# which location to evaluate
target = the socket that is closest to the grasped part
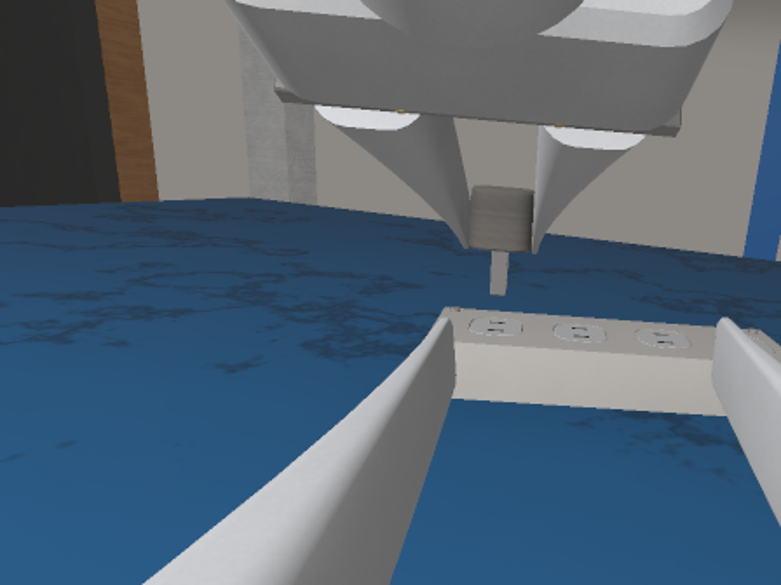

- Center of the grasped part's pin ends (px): (498, 292)
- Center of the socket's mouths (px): (496, 326)
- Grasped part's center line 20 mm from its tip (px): (500, 244)
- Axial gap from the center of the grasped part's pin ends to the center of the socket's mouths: 15 mm
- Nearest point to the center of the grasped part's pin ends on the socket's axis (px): (498, 292)
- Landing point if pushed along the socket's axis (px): (496, 326)

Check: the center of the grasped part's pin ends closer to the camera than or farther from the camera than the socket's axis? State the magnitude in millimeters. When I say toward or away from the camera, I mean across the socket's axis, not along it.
Can't tell exactly from this view: probably between 6 mm closer and 7 mm farther. A closer look or another angle would help.
